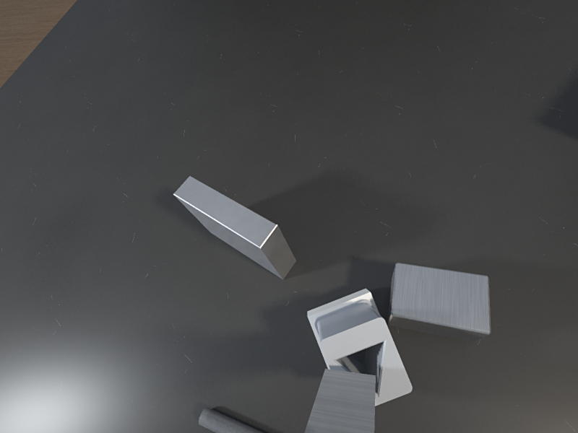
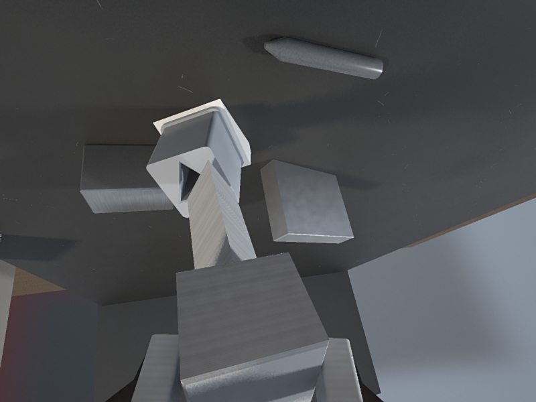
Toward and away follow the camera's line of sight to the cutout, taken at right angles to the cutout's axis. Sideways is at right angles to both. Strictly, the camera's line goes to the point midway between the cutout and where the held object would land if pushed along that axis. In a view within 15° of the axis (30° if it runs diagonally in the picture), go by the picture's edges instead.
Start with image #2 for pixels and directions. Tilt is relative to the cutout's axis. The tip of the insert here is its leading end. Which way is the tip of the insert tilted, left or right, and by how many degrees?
Left, 12 degrees
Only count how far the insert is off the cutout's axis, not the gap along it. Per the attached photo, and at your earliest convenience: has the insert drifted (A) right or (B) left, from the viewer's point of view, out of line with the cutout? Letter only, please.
A
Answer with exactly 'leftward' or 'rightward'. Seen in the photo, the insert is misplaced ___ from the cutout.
rightward
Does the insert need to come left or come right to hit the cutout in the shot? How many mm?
Left, 8.9 mm
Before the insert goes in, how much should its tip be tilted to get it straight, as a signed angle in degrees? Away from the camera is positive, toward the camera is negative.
-10°
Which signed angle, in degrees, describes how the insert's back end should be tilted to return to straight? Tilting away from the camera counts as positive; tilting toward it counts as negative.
+10°
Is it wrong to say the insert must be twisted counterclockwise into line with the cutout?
No
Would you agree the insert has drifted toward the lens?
Yes
